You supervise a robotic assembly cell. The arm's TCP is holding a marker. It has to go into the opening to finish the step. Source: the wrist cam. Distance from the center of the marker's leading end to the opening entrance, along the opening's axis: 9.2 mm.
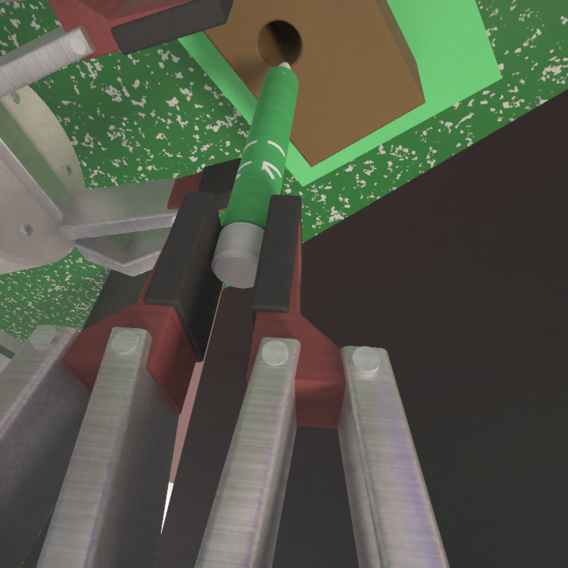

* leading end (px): [286, 61]
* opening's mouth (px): [279, 46]
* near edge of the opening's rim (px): [284, 22]
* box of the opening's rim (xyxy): [257, 21, 301, 69]
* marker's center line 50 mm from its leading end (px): [271, 126]
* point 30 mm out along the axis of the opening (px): [270, 78]
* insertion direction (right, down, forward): [0.10, -0.78, 0.62]
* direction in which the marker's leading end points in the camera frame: [0.10, -0.78, 0.62]
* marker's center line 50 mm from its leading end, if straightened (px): [271, 125]
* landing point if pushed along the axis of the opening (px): [288, 52]
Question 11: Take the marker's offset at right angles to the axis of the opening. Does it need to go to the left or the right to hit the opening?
left
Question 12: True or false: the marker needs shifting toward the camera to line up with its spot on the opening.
True
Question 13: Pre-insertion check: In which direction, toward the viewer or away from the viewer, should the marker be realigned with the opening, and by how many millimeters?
Toward the viewer, 1 mm
